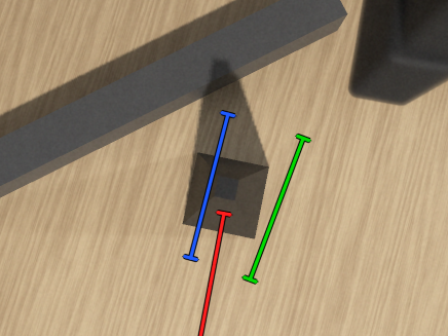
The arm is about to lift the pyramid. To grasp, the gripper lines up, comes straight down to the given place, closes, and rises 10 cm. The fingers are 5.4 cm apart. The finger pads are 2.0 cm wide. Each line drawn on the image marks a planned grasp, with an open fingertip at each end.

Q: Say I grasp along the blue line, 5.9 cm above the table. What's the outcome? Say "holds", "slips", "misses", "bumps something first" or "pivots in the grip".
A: holds
